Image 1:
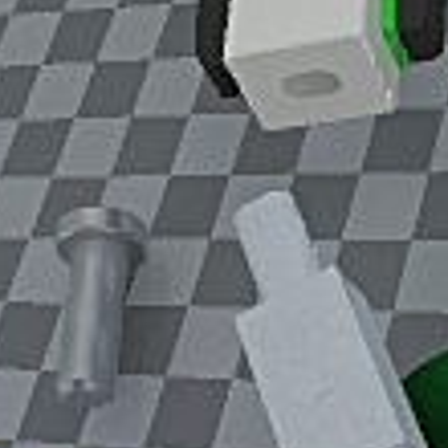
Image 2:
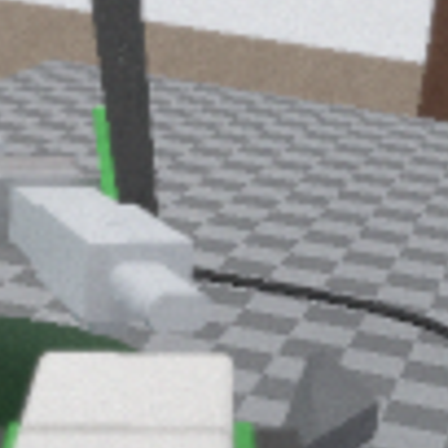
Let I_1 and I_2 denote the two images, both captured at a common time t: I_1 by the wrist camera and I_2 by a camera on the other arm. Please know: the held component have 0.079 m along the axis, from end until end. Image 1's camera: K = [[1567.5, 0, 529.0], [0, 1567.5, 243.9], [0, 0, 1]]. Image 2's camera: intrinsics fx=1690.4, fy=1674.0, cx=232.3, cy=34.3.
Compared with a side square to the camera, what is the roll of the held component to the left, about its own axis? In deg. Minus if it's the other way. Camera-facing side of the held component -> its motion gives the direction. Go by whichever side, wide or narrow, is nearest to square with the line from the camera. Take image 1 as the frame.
14
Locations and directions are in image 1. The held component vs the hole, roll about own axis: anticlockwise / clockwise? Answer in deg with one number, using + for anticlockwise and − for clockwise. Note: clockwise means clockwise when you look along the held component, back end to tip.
5
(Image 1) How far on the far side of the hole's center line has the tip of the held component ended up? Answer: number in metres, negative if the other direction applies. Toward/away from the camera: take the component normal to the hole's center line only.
-0.002
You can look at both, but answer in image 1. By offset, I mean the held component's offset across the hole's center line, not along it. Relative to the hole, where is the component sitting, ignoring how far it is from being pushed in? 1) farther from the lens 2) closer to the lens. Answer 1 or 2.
2
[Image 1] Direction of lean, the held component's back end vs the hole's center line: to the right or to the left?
right
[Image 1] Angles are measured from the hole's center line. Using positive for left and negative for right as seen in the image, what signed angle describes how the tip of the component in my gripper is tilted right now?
22°
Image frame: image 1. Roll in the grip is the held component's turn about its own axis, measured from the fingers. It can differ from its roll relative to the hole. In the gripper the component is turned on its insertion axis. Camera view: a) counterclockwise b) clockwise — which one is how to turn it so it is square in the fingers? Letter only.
b
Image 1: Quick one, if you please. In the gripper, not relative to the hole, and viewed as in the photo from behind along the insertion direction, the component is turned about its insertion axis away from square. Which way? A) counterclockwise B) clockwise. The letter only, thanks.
A
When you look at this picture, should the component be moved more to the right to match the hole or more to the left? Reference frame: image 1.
right
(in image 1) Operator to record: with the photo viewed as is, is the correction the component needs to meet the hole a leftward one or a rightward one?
Rightward
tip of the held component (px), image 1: (263, 208)
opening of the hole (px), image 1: (311, 85)
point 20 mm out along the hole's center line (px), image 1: (299, 206)
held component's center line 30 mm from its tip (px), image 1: (339, 409)
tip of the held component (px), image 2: (179, 312)
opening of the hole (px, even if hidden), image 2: (137, 426)
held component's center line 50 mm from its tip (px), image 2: (66, 225)
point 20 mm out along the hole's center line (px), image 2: (148, 347)
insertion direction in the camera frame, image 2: [-0.01, 0.22, -0.98]
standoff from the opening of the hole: 0.022 m
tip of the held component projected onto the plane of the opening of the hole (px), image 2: (170, 396)
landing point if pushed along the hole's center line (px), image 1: (278, 72)
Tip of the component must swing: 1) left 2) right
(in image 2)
1
